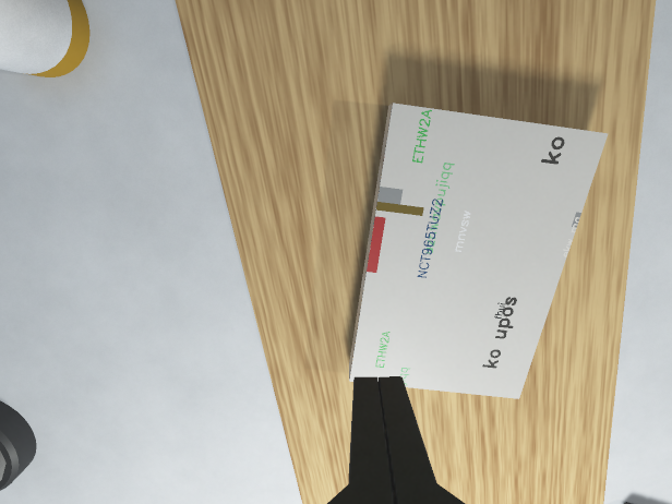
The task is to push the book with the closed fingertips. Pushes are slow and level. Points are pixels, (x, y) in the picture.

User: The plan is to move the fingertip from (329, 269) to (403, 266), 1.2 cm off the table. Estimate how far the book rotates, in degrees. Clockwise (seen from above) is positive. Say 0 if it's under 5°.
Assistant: 0
